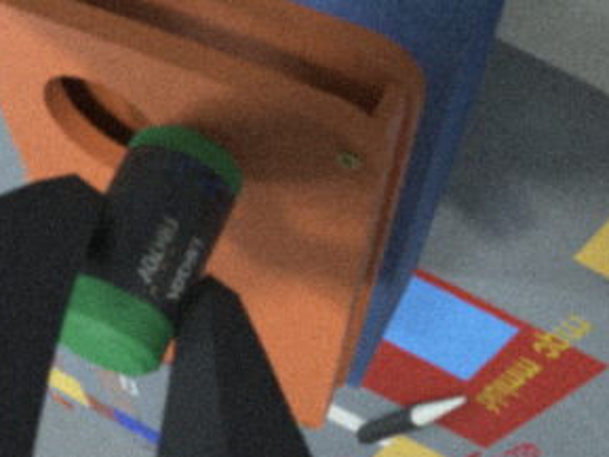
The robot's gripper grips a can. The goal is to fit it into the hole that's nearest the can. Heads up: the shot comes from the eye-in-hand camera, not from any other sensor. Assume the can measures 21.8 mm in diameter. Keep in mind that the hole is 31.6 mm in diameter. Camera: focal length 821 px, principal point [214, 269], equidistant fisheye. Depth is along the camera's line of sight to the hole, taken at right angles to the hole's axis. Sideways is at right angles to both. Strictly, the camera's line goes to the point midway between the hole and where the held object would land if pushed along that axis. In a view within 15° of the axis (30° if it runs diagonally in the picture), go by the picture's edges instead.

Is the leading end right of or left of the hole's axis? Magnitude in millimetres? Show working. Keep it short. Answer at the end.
Leading end at [191, 155], hole at [107, 130]
Gap along the axis ≈ 2.6 mm
Pushed straight in, it lands at [199, 144]
Its miss has a component of 83.4 px right
Scale that way ≈ 5.16 px/mm
Offset = 83.4 / 5.16 = 16.2 mm
Answer: Right, 16.2 mm

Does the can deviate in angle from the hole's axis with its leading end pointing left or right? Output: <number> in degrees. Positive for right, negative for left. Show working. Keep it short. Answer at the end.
Leading end at [191, 155]
30 mm back along its center line: [121, 295]
If it were straight, that would be at [104, 287]
The difference has a component of 18.4 px right
At about 5.9 px/mm, that's 18.4 / 5.9 = 3.1 mm
Its rear end leans asin(3.1 / 30) = 6° that way, so its leading end points left
Answer: -6

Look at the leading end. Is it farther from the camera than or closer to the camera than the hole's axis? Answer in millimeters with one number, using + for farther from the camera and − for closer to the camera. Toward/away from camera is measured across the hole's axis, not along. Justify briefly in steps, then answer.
Leading end at [191, 155], hole at [107, 130]
Gap along the axis ≈ 2.6 mm
Pushed straight in, it lands at [199, 144]
Its miss has a component of 40.7 px closer to the camera
Scale that way ≈ 2.32 px/mm
Offset = 40.7 / 2.32 = 17.5 mm
Answer: -17.5
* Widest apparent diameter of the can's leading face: 97 px
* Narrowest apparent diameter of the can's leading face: 46 px
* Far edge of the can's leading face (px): [177, 172]
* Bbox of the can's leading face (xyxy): [147, 124, 236, 184]
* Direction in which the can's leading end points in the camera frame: [0.38, -0.84, 0.38]
